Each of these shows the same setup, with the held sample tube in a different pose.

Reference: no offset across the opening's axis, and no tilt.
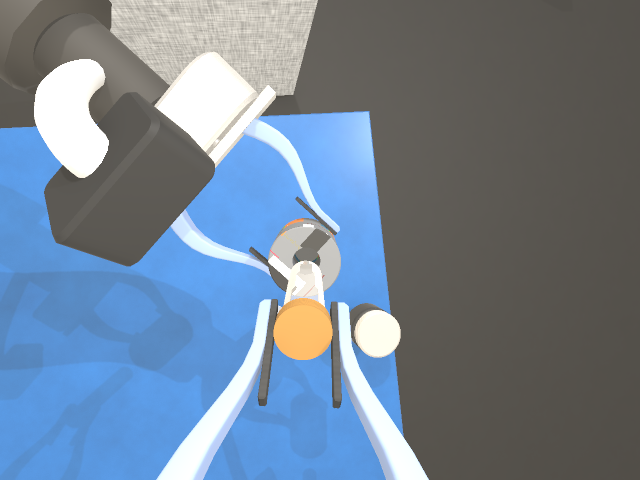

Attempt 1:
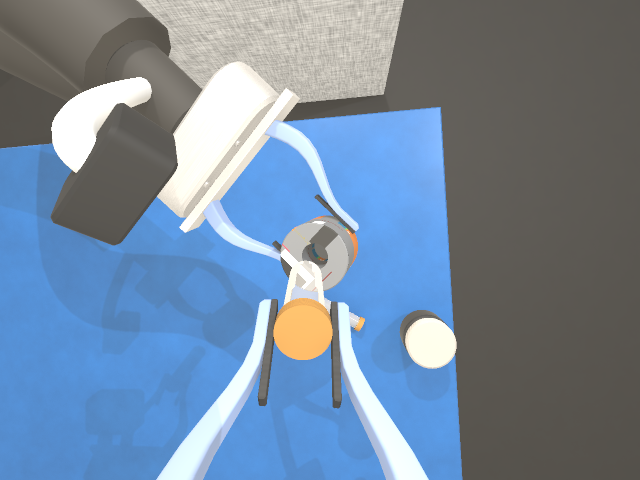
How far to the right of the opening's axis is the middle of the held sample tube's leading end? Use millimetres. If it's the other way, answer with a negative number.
5

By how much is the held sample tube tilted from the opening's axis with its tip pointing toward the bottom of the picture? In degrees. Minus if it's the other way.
-0.1

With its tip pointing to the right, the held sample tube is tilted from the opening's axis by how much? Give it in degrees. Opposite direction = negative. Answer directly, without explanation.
-16.5

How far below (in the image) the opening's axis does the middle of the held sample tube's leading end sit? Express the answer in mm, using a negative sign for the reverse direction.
1
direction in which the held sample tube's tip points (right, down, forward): [-0.03, -0.19, 0.98]

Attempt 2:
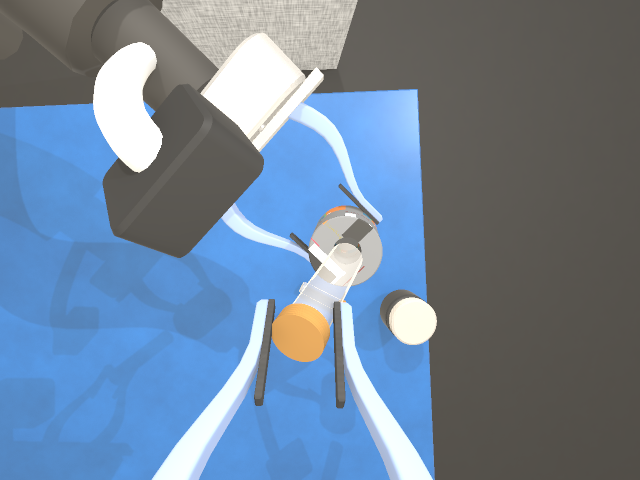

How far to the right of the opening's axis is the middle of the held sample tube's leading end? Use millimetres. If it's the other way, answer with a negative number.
0

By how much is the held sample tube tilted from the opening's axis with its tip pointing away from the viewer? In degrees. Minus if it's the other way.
-9.0

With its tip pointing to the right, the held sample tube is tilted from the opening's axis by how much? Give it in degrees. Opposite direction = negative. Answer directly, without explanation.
14.6

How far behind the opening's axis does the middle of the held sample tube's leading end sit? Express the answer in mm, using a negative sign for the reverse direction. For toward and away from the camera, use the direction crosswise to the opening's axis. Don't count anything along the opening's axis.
-6
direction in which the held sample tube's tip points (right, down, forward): [0.33, -0.39, 0.86]

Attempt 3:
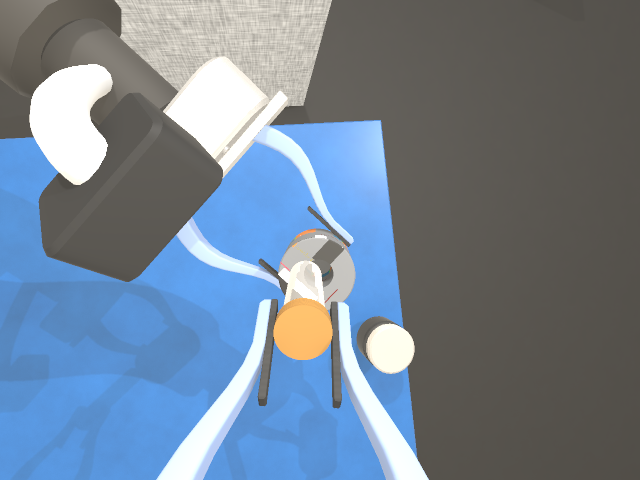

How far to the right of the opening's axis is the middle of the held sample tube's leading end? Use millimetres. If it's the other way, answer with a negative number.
-7

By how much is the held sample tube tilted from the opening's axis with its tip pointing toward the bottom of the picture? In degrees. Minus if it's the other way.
-1.7

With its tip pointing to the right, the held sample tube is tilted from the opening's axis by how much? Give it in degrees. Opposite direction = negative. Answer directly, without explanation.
-1.5

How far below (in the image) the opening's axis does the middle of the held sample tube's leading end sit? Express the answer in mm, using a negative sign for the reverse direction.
-4
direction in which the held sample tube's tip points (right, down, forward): [-0.03, -0.19, 0.98]

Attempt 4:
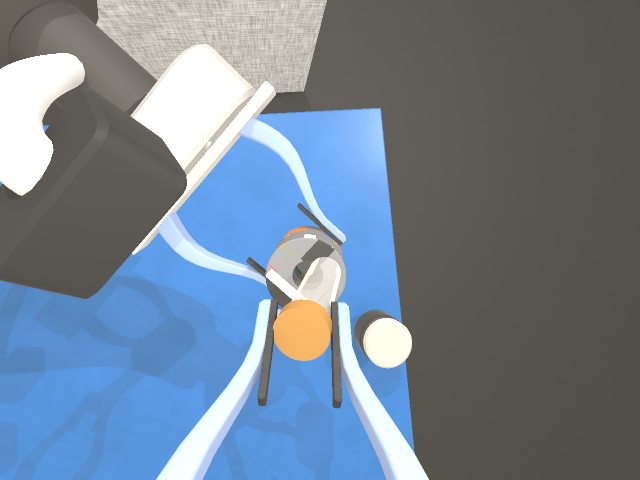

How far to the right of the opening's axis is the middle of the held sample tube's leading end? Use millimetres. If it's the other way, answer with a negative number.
9

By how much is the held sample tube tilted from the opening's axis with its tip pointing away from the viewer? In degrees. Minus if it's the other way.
-2.5

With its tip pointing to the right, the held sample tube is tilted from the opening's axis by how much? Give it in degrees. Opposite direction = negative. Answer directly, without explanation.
7.5

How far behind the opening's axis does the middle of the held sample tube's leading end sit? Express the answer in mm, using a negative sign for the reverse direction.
-5
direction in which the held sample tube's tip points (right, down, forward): [0.14, -0.24, 0.96]

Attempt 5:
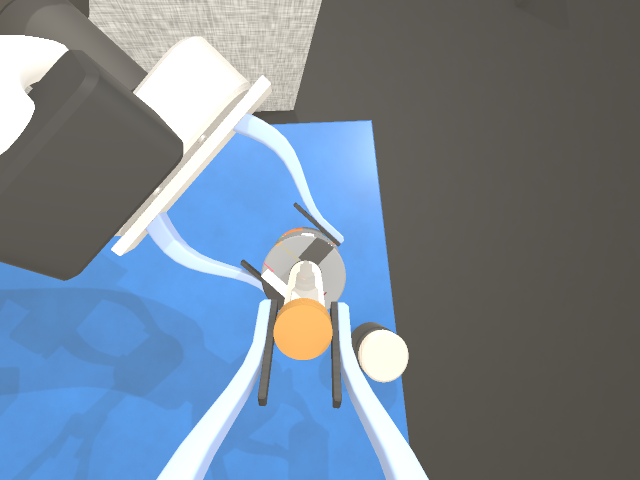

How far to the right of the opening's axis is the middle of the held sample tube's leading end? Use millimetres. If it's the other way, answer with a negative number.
0

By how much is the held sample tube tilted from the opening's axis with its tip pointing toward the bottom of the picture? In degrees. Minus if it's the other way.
-2.8

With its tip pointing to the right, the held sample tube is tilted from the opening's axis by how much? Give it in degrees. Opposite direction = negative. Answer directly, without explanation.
0.0

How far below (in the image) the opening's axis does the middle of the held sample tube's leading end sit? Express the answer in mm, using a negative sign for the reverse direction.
0
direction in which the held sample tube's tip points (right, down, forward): [-0.03, -0.19, 0.98]
